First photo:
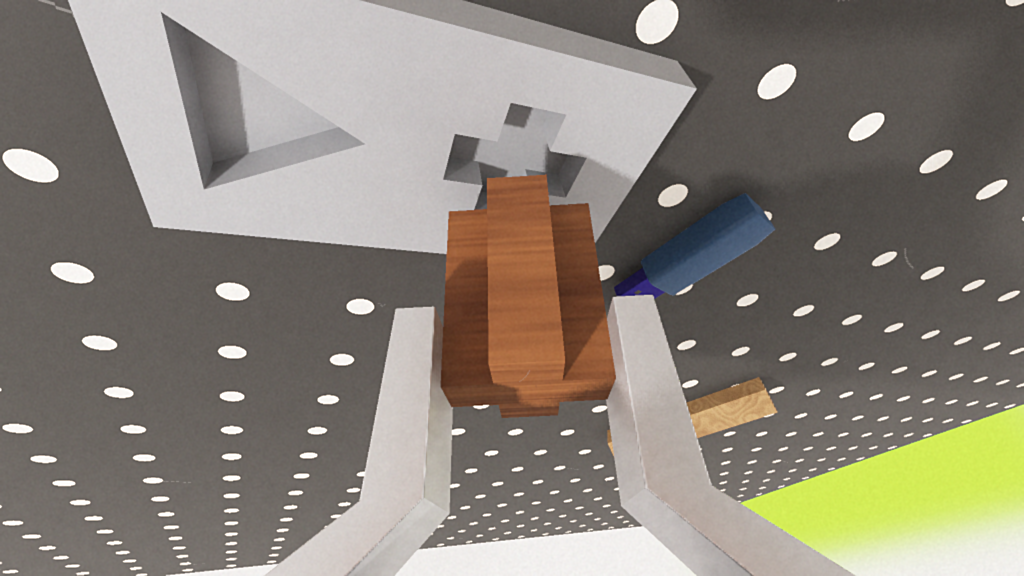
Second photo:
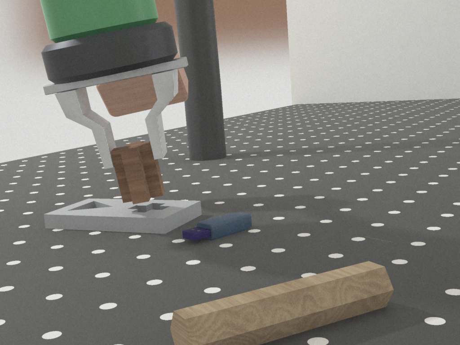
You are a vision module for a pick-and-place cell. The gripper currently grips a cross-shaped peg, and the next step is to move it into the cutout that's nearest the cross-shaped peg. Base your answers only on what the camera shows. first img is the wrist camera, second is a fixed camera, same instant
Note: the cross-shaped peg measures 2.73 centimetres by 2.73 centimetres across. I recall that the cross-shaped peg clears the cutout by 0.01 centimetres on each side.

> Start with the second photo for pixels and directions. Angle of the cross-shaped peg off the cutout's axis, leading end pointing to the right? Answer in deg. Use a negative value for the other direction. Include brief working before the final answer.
Leading end at (144,197)
30 mm back along its center line: (134,154)
If it were straight, that would be at (140,153)
The difference has a component of 6.2 px to the left
At about 1.52 px/mm, that's 6.2 / 1.52 = 4.1 mm
Its tail end leans asin(4.1 / 30) = 8° that way, so its leading end points to the right
Final answer: +8
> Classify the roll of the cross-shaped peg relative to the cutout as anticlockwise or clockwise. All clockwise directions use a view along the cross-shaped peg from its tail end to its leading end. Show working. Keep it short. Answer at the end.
Across its leading end, its midline runs from (124,200) to (164,193)
Matched to the cutout, that would run from (127,198) to (161,195)
So it's rolled about 21° anticlockwise
Final answer: Anticlockwise
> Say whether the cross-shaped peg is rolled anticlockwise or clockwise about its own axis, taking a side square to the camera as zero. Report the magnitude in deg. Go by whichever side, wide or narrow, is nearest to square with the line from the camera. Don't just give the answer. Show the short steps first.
Across its leading end, its midline runs from (124,200) to (164,193)
Square to the camera, that would run from (124,202) to (164,192)
So it's rolled about 13° clockwise
Final answer: Clockwise, 13 degrees
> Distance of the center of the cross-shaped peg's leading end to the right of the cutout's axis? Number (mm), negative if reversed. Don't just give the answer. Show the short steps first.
Leading end at (144,197), cutout at (148,207)
Gap along the axis ≈ 8.8 mm
Pushed straight in, it lands at (145,209)
Its miss has a component of 3.4 px to the left
Scale that way ≈ 1.49 px/mm
Offset = 3.4 / 1.49 = 2.3 mm
Final answer: -2.3
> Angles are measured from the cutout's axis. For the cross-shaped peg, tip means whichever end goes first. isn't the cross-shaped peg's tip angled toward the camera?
no
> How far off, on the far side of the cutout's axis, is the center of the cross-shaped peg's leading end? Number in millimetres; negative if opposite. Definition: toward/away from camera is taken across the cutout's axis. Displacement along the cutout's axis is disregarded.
-6.8
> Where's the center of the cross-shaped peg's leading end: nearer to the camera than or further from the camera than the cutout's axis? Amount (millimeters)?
Nearer, 6.8 mm
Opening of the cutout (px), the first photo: (515,168)
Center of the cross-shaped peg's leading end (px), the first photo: (519,224)
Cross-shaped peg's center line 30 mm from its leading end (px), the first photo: (526,361)
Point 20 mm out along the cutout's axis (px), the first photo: (533,241)
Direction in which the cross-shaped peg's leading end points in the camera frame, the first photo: [-0.03, -0.85, 0.52]
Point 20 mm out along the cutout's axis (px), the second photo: (146,178)
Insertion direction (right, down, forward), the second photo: [0.07, 0.98, 0.16]
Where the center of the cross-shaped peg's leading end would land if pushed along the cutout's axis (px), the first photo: (512,195)
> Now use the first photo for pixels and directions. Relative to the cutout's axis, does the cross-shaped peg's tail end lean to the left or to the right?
Left
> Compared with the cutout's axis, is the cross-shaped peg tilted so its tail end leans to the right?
No
